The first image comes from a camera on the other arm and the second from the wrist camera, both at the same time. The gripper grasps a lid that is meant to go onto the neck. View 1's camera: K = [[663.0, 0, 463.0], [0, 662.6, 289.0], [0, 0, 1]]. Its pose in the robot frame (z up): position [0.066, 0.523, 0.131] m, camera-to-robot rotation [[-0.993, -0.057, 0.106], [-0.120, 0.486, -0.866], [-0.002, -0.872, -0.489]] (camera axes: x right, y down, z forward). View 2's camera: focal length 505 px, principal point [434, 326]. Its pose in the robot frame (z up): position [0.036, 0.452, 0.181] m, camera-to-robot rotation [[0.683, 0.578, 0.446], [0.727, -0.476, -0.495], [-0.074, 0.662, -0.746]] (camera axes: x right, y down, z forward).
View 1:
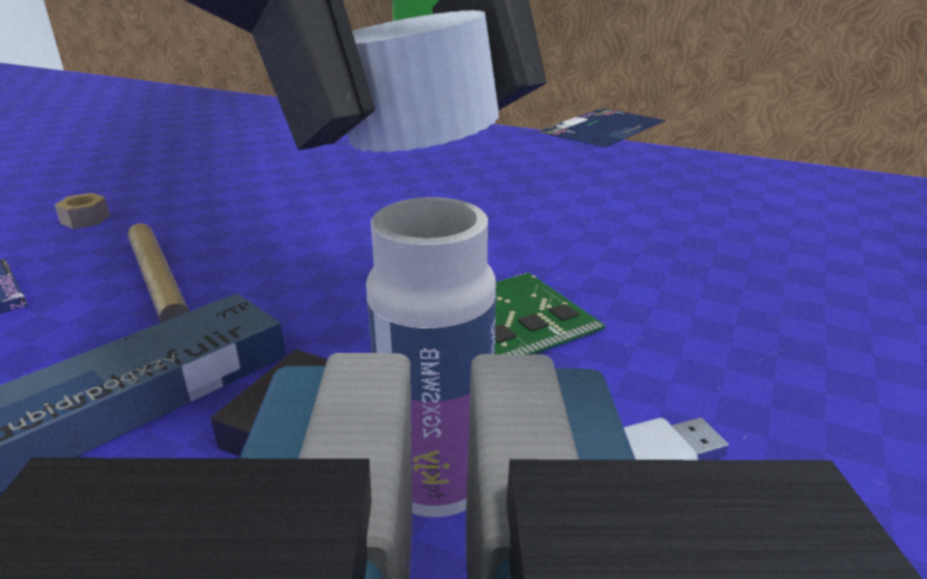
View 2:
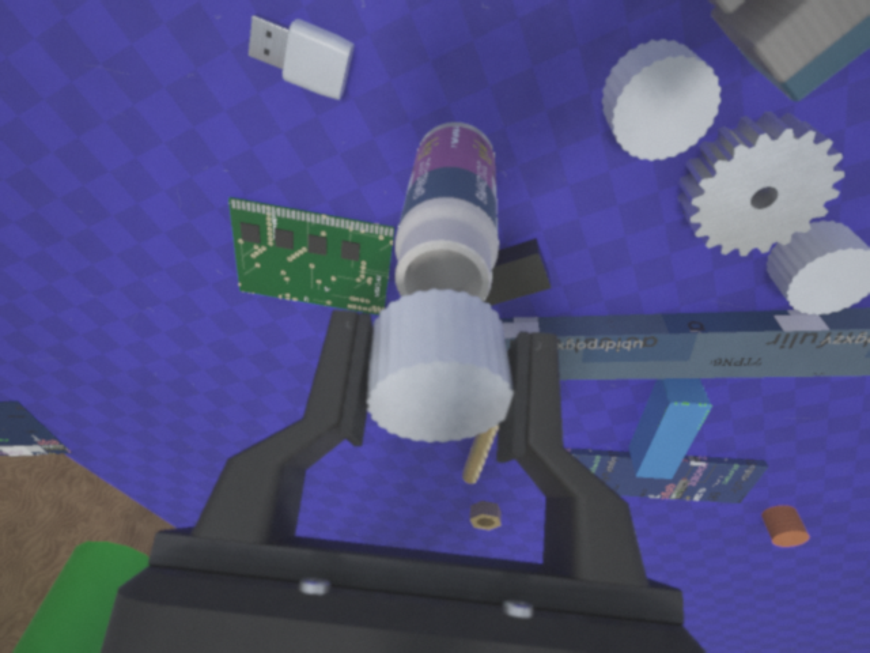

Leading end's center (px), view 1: [423, 127]
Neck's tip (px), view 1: [429, 218]
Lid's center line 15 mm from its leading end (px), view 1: [408, 49]
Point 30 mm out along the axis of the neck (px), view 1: [425, 73]
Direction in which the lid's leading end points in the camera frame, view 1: [0.16, 0.87, 0.46]
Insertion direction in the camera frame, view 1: [0.00, 0.87, 0.49]
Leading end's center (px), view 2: [437, 336]
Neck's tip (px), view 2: [442, 282]
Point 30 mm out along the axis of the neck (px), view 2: [434, 365]
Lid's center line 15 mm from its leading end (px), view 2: [440, 389]
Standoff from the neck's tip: 19.4 mm
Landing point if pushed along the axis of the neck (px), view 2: [442, 286]
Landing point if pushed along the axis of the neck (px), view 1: [426, 216]
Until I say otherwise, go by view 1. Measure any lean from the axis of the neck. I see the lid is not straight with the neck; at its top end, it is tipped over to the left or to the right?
It is tipped to the left.
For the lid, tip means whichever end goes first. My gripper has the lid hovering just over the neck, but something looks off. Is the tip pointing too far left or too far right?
Too far right.
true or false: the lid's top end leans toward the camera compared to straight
false
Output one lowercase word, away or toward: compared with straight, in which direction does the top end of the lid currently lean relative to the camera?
away
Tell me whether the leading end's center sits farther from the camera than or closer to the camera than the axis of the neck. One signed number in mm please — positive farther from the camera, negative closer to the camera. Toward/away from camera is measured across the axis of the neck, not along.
0.9
